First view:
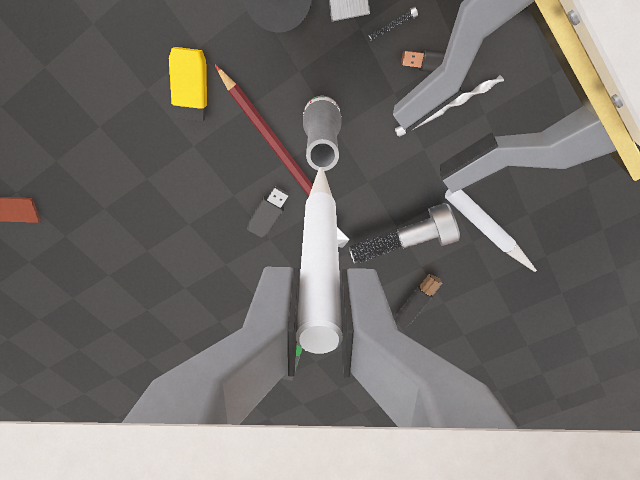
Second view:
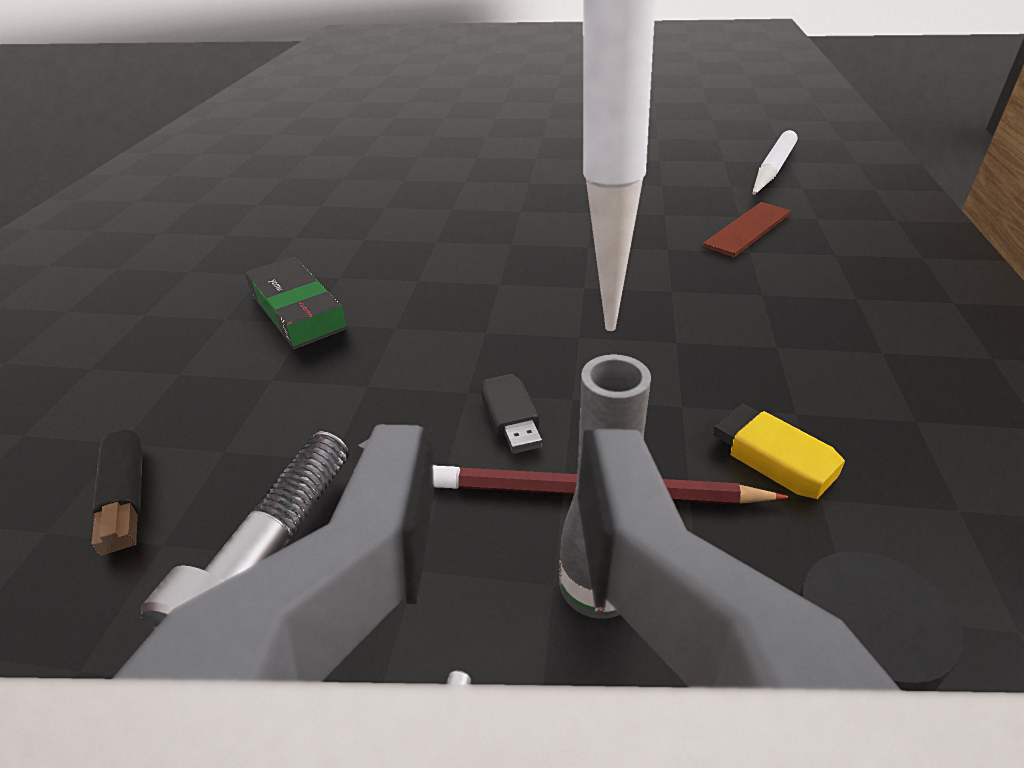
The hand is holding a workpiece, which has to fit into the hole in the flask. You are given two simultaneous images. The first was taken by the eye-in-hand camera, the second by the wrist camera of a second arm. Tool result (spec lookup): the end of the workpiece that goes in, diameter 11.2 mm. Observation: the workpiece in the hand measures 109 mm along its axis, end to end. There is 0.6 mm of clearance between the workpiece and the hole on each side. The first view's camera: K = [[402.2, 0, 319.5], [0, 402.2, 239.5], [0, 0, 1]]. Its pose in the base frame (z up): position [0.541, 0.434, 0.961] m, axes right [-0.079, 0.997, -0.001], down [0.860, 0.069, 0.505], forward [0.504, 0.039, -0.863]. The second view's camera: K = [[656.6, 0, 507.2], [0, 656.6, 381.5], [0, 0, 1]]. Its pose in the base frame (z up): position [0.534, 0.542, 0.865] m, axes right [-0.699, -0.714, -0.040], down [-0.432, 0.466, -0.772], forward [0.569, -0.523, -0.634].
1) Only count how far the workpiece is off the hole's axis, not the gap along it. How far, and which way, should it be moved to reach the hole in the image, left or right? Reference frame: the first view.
0.8 mm right
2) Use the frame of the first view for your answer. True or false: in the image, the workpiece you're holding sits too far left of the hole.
True
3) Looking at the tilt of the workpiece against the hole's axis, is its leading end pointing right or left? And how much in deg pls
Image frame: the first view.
0 degrees
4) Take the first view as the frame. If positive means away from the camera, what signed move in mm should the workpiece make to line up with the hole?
-3.0 mm
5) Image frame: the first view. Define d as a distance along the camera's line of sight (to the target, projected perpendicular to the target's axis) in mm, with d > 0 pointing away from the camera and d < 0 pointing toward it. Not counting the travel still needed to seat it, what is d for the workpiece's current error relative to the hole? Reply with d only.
3.0
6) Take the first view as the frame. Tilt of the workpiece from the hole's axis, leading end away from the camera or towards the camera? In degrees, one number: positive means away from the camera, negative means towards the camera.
-3
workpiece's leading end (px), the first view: [321, 169]
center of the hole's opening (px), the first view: [322, 155]
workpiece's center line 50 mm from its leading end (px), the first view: [320, 222]
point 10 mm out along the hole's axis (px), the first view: [322, 162]
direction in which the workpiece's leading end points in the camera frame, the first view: [0.01, -0.55, 0.84]
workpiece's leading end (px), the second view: [610, 328]
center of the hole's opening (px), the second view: [616, 375]
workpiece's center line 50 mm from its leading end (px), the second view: [616, 102]
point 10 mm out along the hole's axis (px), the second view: [618, 341]
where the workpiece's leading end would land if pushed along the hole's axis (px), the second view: [607, 369]
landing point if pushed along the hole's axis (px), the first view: [321, 161]
